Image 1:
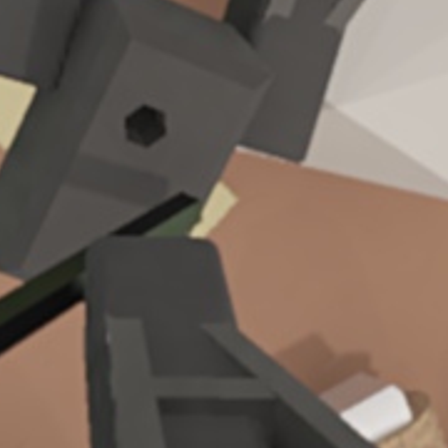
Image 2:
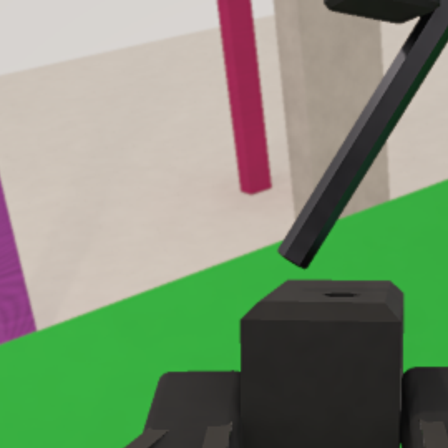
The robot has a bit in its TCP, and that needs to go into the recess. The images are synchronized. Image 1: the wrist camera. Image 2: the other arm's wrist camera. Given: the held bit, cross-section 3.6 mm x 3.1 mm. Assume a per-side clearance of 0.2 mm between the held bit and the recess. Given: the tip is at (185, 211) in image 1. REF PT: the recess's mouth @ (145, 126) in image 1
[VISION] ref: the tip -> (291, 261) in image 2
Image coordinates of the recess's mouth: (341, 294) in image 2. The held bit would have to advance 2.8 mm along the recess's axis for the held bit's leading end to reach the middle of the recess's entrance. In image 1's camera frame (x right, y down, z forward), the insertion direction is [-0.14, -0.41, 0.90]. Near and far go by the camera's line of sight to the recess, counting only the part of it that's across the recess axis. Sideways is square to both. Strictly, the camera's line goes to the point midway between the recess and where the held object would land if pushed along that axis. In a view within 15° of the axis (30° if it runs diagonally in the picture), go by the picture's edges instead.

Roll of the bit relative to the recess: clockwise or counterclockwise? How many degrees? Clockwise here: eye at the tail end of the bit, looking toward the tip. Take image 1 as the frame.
5° counterclockwise
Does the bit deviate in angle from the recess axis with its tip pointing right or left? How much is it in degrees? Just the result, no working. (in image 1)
21° right
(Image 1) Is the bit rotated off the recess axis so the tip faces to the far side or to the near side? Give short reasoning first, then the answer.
Tip at (185, 211)
30 mm back along its center line: (48, 296)
If it were straight, that would be at (279, 387)
The difference has a component of 154.1 px to the near side
At about 13.11 px/mm, that's 154.1 / 13.11 = 11.8 mm
Its tail end leans asin(11.8 / 30) = 23° that way, so its tip points to the far side
Final answer: far side
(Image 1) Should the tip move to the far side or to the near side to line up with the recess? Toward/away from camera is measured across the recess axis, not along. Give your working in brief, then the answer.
Image 1: tip at (185, 211), recess at (145, 126)
Image 2: tip at (291, 261), recess at (341, 294)
Let g be the gap along the axis, d the offset away from image 1's camera, and s the offset to the right in image 1
s ≈ -0.4 mm
In image 1 it looks 7.8 mm out along the axis: 0.39 g + 0.92 d = 7.8
In image 2 it looks 3.4 mm out along the axis: 0.99 g + 0.07 d - 0.08 s = 3.4
Solving: g = 2.9 mm, d = 7.3 mm
Final answer: near side
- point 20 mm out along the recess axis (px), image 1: (197, 221)
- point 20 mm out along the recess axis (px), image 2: (343, 80)
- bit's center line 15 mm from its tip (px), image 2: (370, 132)
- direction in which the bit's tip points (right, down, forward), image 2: [-0.53, 0.83, 0.17]
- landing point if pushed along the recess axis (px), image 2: (291, 289)
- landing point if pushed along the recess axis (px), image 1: (178, 198)
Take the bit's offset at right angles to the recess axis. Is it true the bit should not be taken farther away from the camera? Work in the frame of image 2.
Yes
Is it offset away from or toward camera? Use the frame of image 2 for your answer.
Away
